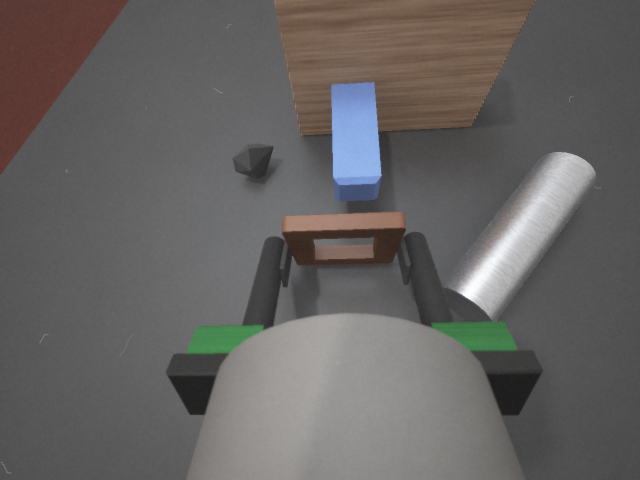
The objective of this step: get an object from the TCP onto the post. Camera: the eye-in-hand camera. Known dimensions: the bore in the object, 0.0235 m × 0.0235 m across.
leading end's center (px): x=343, y=235
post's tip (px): x=356, y=192
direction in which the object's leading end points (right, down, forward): [-0.01, -0.94, 0.34]
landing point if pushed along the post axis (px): x=342, y=196
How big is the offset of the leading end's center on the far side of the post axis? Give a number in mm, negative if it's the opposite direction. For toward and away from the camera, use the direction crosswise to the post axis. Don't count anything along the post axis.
2.3
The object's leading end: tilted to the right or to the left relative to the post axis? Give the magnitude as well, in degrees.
0°
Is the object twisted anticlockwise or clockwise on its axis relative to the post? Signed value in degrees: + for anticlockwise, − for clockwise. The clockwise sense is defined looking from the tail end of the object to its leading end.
0
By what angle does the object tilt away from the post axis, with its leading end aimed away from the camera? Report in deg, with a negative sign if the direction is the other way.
0
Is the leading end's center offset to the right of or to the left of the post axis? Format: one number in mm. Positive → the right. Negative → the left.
-5.7
